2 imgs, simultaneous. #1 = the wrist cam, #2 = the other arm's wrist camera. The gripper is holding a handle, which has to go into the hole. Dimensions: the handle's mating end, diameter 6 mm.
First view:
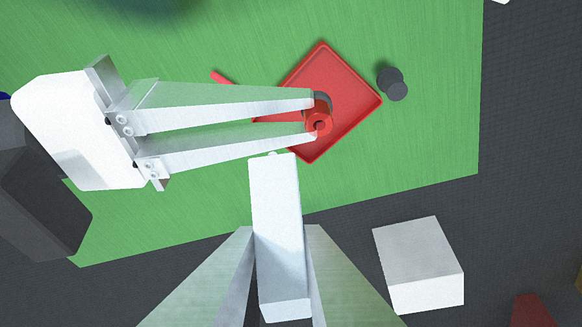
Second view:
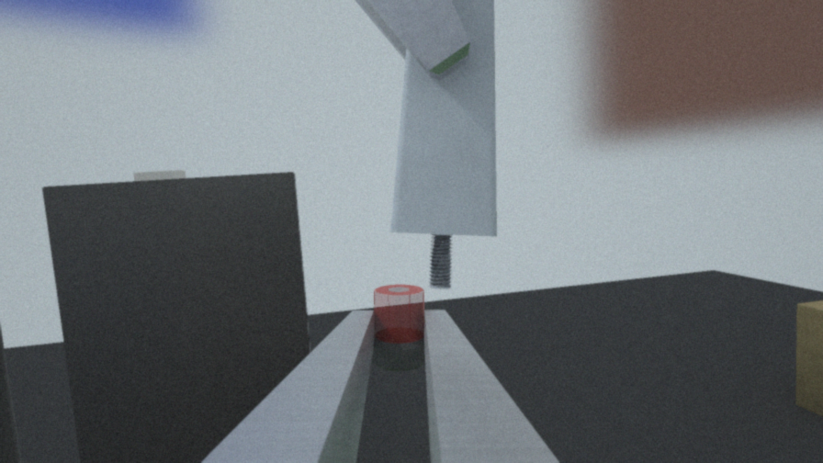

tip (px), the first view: [272, 155]
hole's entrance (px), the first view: [319, 125]
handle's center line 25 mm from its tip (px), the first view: [275, 187]
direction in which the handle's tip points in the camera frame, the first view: [-0.09, -0.68, 0.73]
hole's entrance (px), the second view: [399, 289]
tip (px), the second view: [439, 287]
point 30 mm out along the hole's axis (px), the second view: [398, 196]
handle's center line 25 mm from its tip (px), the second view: [443, 190]
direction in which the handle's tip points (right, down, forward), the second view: [-0.04, 1.00, 0.02]
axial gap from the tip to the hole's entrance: 7.0 mm
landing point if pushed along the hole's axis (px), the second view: [439, 313]
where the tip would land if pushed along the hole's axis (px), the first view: [273, 147]
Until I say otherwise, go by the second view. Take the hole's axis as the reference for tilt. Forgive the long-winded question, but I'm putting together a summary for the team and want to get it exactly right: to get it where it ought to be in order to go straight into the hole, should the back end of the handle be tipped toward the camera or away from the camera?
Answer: Toward
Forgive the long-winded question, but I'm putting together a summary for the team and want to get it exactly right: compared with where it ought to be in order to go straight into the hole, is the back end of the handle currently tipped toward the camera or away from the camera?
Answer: Away
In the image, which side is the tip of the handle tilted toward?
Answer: Left
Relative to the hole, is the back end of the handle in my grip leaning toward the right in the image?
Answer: Yes
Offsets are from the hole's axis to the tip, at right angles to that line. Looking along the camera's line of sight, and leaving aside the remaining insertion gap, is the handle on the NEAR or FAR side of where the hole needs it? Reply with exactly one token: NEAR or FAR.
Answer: NEAR
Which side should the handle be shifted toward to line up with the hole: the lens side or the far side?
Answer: the far side
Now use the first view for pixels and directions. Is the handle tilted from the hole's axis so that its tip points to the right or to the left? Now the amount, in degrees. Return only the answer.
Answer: 4 degrees left
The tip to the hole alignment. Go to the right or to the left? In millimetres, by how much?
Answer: 27.2 mm right
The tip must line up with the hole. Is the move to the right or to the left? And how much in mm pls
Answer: 27.2 mm right
